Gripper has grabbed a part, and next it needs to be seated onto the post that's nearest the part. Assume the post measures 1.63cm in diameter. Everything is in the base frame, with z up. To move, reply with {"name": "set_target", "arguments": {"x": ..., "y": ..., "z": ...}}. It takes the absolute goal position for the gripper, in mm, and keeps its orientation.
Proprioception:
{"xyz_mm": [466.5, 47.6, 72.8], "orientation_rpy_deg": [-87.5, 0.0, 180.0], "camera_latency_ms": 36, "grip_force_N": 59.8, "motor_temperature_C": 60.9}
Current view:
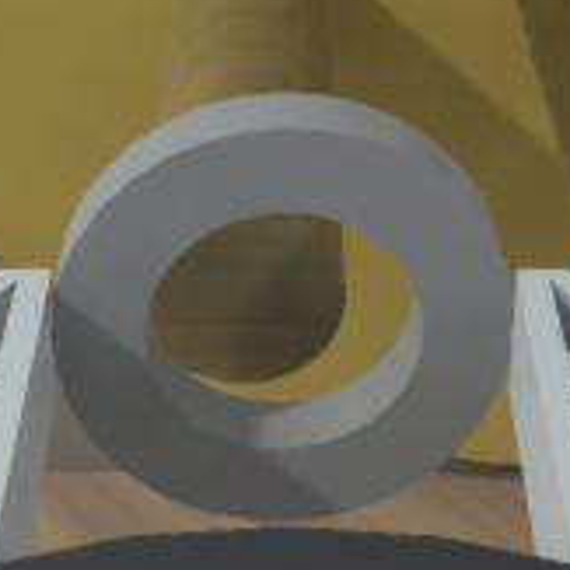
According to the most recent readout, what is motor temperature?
60.9 C

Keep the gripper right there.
{"name": "set_target", "arguments": {"x": 466.5, "y": 47.6, "z": 72.8}}
